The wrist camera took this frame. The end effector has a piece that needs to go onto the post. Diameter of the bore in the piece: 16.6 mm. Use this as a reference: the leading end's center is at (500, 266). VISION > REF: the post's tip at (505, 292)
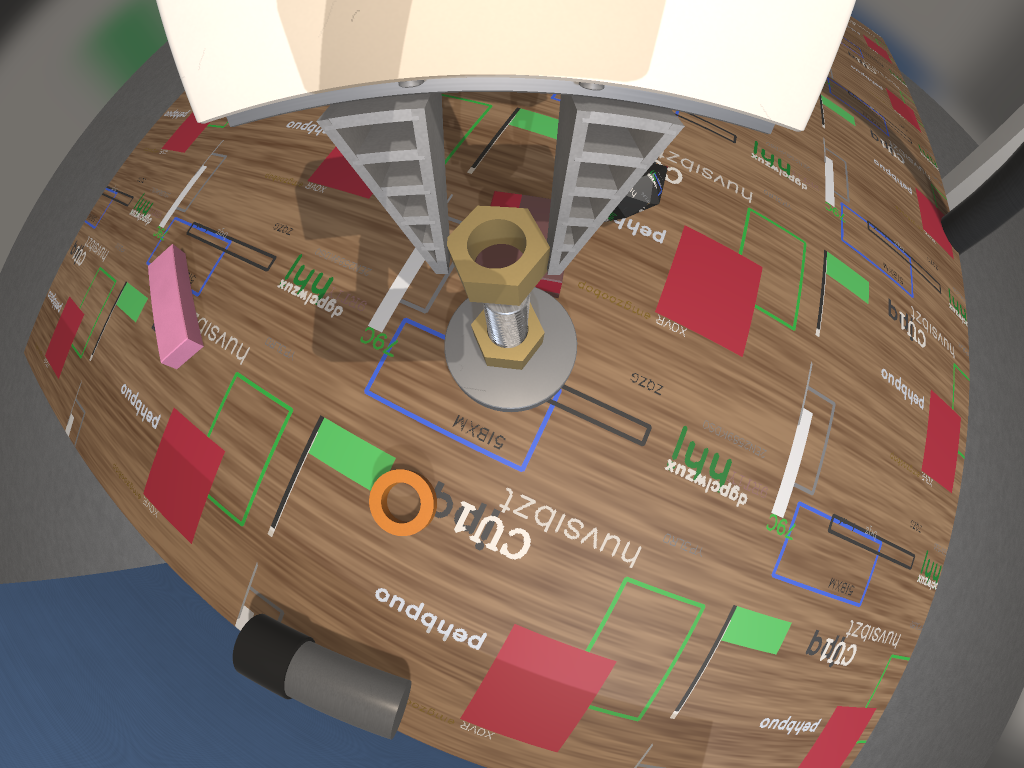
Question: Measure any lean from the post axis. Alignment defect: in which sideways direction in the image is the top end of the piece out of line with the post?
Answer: Left

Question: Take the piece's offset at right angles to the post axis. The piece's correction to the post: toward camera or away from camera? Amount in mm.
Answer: Toward camera, 4.9 mm.

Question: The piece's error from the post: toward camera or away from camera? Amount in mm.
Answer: Away from camera, 4.9 mm.

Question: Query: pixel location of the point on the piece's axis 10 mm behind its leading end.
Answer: (497, 249)

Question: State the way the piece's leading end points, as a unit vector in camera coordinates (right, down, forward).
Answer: [0.05, 0.22, 0.97]

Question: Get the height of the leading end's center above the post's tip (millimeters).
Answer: 8.6 mm

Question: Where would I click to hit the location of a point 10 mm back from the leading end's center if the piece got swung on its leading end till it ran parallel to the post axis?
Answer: (498, 249)

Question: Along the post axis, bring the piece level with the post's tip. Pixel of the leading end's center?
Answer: (501, 279)
